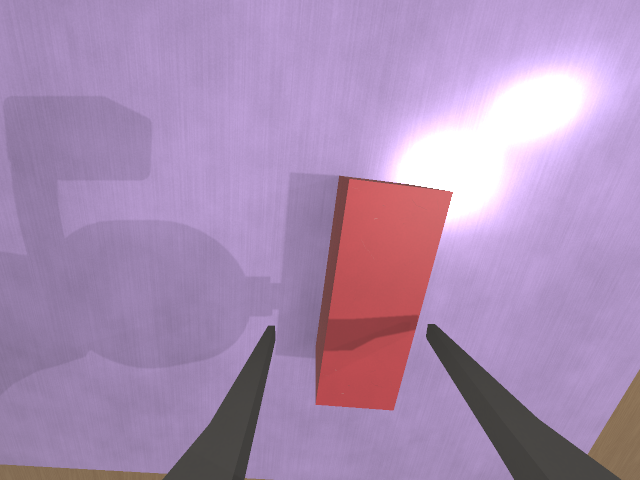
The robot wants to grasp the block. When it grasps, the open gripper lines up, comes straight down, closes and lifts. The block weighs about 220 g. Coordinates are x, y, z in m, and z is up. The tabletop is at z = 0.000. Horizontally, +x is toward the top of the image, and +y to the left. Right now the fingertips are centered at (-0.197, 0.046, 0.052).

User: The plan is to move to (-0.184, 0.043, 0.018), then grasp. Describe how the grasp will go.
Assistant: It's held firmly, and lifts cleanly.

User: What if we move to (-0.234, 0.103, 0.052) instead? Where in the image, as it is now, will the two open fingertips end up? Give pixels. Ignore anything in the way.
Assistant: (166, 395) and (306, 393)

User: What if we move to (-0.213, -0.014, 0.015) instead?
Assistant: (381, 313) and (491, 313)

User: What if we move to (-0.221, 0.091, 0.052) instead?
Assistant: (187, 374) and (332, 372)

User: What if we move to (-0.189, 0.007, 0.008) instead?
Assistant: (348, 275) and (459, 275)
